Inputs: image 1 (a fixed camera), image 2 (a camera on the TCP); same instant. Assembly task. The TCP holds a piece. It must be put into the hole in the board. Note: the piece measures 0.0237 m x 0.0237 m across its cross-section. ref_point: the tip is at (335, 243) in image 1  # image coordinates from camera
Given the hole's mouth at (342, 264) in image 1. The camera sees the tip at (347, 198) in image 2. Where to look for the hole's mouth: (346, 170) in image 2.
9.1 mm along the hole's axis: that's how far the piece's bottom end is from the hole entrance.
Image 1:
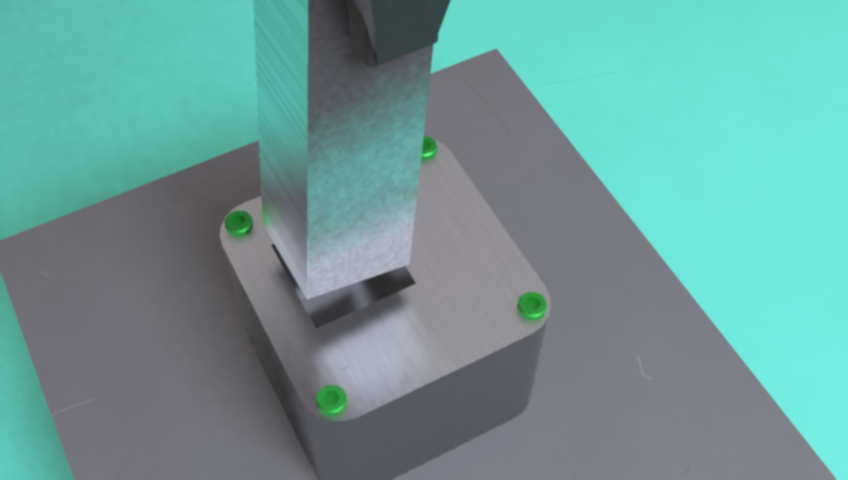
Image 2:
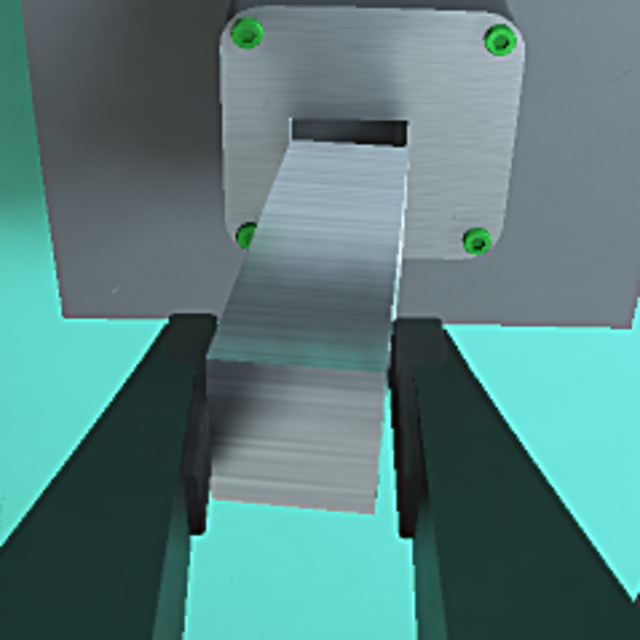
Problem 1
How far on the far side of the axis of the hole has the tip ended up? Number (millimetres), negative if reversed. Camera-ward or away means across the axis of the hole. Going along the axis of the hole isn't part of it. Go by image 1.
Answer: 0

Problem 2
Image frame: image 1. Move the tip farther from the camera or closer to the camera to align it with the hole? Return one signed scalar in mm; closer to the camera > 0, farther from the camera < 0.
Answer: 0
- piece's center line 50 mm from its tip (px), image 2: (321, 313)

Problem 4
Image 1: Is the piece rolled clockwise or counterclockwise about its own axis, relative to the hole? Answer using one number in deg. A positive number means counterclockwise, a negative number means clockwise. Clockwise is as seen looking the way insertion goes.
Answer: 0

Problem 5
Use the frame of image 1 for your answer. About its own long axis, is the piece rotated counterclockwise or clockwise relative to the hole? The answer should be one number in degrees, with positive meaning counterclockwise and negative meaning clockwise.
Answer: 0
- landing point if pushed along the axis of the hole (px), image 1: (337, 266)
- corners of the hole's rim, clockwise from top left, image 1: (270, 244), (367, 204), (416, 283), (315, 328)

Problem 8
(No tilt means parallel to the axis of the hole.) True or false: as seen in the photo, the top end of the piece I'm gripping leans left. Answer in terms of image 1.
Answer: False

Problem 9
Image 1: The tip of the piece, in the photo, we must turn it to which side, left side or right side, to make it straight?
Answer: right

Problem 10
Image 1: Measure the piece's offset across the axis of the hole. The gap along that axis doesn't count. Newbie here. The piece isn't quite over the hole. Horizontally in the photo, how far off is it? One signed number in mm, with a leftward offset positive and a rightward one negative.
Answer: +1 mm
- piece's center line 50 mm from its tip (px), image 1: (341, 53)
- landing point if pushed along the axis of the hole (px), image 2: (346, 176)
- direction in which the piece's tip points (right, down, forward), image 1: [-0.08, 0.69, 0.72]
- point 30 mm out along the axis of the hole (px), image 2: (350, 249)
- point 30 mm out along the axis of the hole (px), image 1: (334, 182)

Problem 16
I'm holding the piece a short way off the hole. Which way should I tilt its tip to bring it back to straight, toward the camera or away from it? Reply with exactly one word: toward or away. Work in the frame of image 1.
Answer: away
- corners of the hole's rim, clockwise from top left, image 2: (289, 118), (408, 121), (400, 220), (288, 218)
